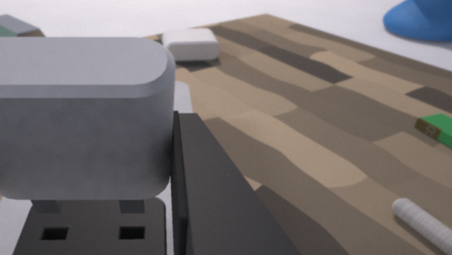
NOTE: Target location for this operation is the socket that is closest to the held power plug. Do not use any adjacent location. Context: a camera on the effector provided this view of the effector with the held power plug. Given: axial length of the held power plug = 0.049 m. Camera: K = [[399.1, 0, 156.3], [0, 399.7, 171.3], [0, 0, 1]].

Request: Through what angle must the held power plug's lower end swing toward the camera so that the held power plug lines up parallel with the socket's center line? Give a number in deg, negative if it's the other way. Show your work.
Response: If it were straight, the held power plug would be seen about 50° from end-on
It's seen about 31° from end-on
Its tail end leans 50 - 31 = 19° toward the camera, so its lower end points away from the camera
So: 19
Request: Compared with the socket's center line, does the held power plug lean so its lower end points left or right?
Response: right
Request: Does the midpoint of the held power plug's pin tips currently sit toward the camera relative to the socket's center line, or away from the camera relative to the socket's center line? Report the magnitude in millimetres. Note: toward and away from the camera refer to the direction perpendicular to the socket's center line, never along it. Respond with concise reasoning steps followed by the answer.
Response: Lower end at (91, 207), socket at (93, 233)
Gap along the axis ≈ 10.5 mm
Pushed straight in, it lands at (95, 236)
Its miss has a component of 3.4 px toward the camera
Scale that way ≈ 2.47 px/mm
Offset = 3.4 / 2.47 = 1.4 mm
So: 1.4 mm toward
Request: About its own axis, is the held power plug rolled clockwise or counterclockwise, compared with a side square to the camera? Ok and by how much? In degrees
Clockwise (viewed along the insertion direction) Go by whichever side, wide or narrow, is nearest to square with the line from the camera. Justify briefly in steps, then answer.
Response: Across its lower end, its midline runs from (38, 207) to (144, 207)
Square to the camera, that would run from (38, 222) to (142, 193)
So it's rolled about 18° clockwise
So: 18° clockwise
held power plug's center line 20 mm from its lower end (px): (79, 164)
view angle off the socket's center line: 47°
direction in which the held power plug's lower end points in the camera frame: [0.00, 0.56, 0.83]
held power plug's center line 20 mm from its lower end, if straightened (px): (82, 143)
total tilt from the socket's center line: 20°
